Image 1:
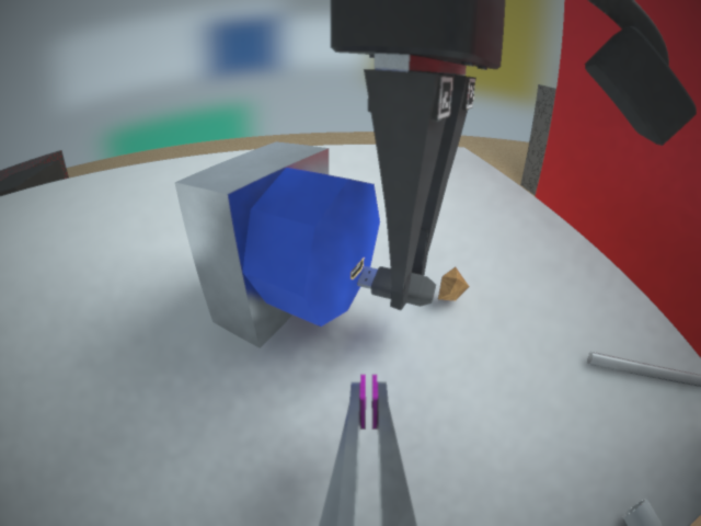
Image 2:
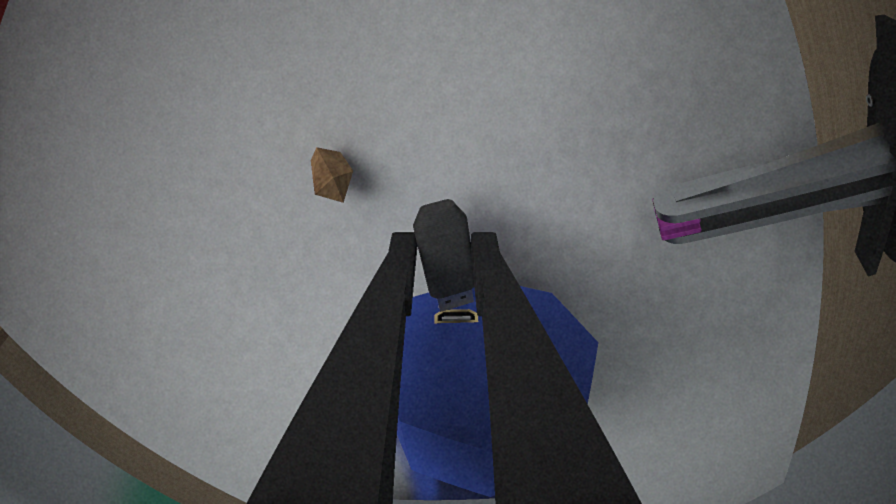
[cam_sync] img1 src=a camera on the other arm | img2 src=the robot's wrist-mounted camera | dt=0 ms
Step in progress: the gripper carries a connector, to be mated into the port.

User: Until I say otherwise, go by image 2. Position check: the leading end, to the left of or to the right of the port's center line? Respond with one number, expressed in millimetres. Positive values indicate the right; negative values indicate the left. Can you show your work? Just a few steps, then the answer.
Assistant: Leading end at x=455, y=303, port at x=456, y=316
Gap along the axis ≈ 2.8 mm
Pushed straight in, it lands at x=455, y=308
Its miss has a component of 0.2 px to the left
Scale that way ≈ 2.5 px/mm
Offset = 0.2 / 2.5 = 0.1 mm
Answer: -0.1
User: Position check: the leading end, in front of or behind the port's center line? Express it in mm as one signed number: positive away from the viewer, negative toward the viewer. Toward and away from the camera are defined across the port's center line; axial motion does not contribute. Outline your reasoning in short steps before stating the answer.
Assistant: Image 2: leading end at x=455, y=303, port at x=456, y=316
Image 1: leading end at x=361, y=276, port at x=357, y=269
Let g be the gap along the axis, d the offset away from image 2's camera, and s the offset to the right in image 2
s ≈ -0.1 mm
In image 2 it looks 4.9 mm out along the axis: 0.72 g + 0.69 d = 4.9
In image 1 it looks 3.3 mm across the axis (down is positive): 0.79 d + 0.61 s = 3.3
Solving: g = 2.7 mm, d = 4.3 mm
Answer: 4.3
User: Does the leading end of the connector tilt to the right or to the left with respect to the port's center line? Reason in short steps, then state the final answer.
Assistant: Leading end at x=455, y=303
30 mm back along its center line: x=443, y=242
If it were straight, that would be at x=454, y=241
The difference has a component of 10.6 px to the left
At about 2.81 px/mm, that's 10.6 / 2.81 = 3.8 mm
Its back end leans asin(3.8 / 30) = 7° that way, so its leading end points to the right
Answer: right
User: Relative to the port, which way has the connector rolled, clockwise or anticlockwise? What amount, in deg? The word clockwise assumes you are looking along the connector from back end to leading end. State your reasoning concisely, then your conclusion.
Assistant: Across its leading end, its midline runs from x=439, y=308 to x=472, y=298
Matched to the port, that would run from x=438, y=305 to x=473, y=301
So it's rolled about 14° anticlockwise
Answer: anticlockwise, 14 degrees
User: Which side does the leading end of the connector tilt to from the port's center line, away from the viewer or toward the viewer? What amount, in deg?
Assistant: 0 degrees
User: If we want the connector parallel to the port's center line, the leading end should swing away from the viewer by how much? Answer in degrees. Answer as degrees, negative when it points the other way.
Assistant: 0
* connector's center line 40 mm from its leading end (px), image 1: x=426, y=291
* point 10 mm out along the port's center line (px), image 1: x=372, y=274
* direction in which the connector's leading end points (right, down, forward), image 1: [-0.93, -0.21, 0.30]
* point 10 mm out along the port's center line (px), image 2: x=455, y=297
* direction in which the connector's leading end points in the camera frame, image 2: [0.16, 0.81, 0.56]
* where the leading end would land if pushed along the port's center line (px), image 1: x=357, y=275
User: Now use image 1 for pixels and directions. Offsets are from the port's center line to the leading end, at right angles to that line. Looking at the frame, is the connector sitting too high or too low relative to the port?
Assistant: Too low
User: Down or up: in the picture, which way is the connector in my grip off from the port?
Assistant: down
